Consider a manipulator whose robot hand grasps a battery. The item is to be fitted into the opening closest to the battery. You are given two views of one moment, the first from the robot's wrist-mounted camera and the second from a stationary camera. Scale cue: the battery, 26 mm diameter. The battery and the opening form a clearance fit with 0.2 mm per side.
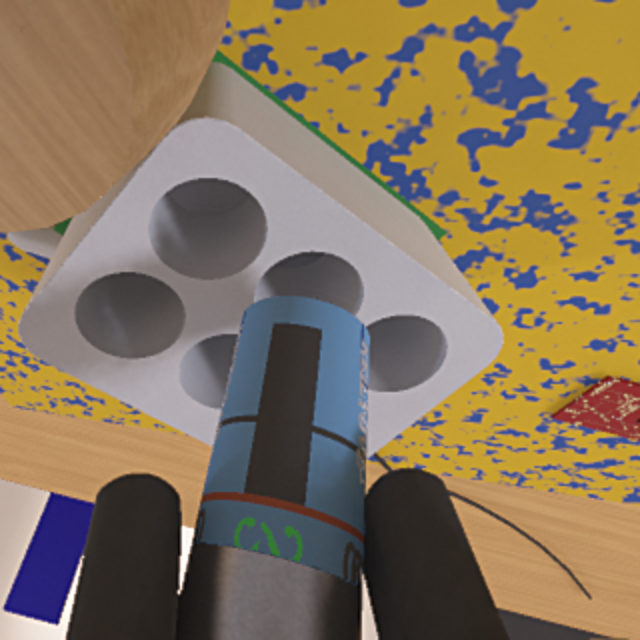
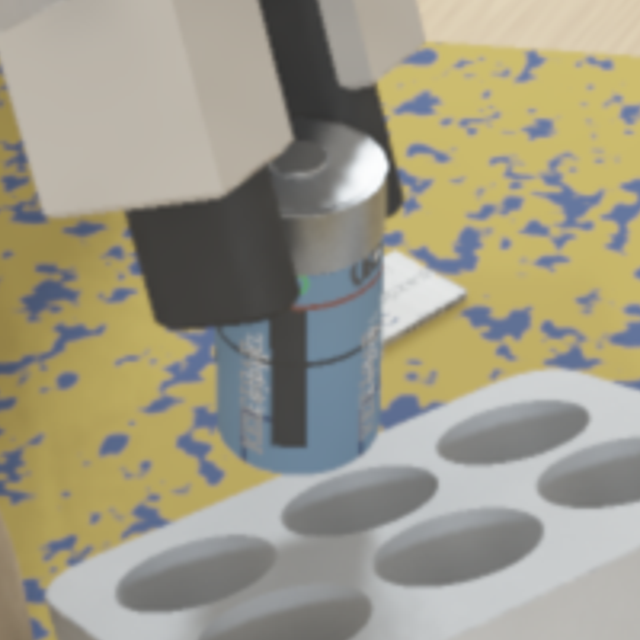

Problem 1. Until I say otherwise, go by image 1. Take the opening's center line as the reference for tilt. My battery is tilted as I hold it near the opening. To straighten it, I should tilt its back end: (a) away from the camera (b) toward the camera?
b
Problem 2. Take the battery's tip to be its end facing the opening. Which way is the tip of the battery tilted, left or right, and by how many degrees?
Right, 18.6 degrees
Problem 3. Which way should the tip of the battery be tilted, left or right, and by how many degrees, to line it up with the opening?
Left, 18.6 degrees
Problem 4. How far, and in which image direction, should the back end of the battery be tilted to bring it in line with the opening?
18.6° to the right
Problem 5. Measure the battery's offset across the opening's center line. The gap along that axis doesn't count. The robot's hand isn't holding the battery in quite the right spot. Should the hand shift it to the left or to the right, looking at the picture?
It should shift it to the right.
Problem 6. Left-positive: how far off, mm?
2.7 mm
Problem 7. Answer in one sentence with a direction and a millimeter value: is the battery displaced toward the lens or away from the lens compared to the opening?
It is displaced 5.9 mm toward the lens.
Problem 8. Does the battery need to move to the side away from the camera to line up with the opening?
Yes
